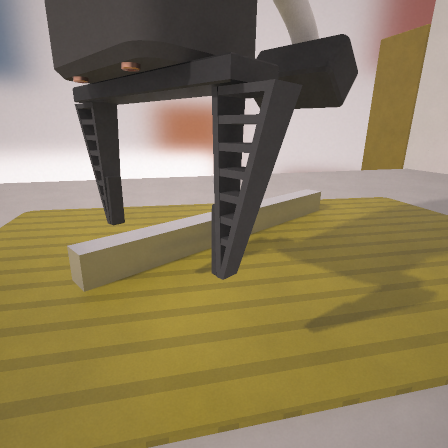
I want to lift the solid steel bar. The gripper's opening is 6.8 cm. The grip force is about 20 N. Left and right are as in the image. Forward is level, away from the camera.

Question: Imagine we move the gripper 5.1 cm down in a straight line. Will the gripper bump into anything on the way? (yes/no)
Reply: yes
